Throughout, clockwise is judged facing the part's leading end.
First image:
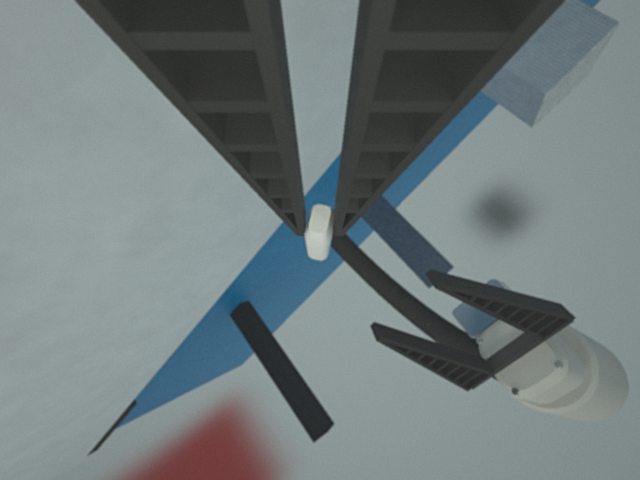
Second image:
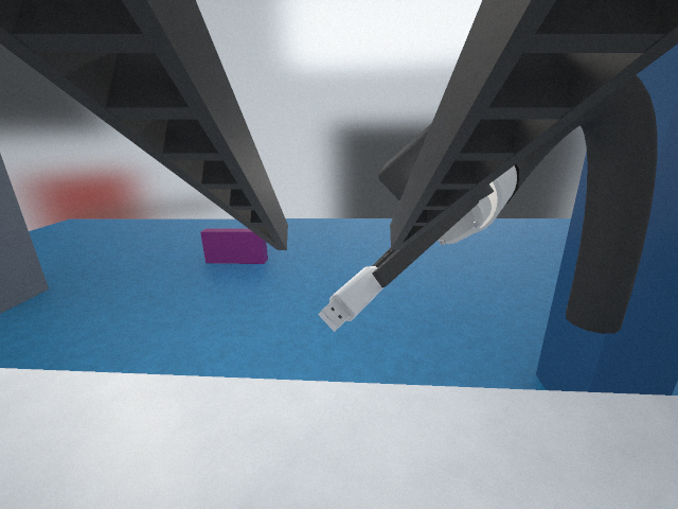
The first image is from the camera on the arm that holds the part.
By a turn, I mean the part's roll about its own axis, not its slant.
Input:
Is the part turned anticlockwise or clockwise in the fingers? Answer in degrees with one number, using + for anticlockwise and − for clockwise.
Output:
12.4
